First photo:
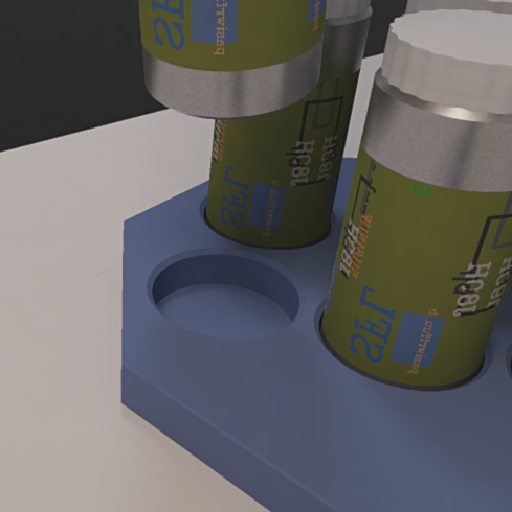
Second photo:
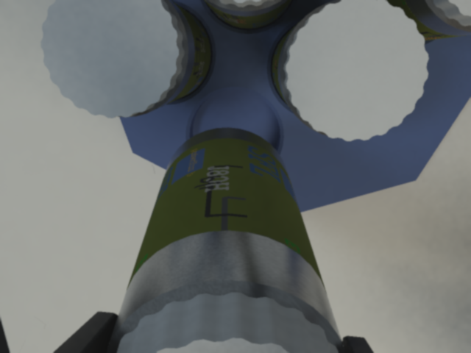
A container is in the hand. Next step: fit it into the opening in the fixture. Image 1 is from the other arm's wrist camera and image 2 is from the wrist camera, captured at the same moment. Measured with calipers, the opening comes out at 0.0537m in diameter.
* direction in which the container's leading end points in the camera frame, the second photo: [-0.02, -0.39, 0.92]
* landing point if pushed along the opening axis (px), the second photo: (235, 149)
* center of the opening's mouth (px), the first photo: (225, 289)
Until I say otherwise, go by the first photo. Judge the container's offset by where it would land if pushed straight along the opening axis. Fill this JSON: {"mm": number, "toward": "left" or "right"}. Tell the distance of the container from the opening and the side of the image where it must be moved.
{"mm": 5.9, "toward": "right"}
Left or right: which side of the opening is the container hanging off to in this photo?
left
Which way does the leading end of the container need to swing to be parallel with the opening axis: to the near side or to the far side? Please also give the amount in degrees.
8° to the near side
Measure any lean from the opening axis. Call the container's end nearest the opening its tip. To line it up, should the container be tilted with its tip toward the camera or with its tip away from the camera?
Tilt it 8° with its tip toward the camera.
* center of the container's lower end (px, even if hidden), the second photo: (226, 185)
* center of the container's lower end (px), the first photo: (230, 79)
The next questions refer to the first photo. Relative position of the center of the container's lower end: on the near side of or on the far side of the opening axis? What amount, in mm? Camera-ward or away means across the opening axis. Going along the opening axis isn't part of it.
4.9 mm to the near side
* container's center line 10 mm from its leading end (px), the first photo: (230, 48)
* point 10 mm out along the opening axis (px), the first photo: (228, 266)
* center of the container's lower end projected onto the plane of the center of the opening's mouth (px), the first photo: (208, 295)
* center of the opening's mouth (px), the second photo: (234, 136)
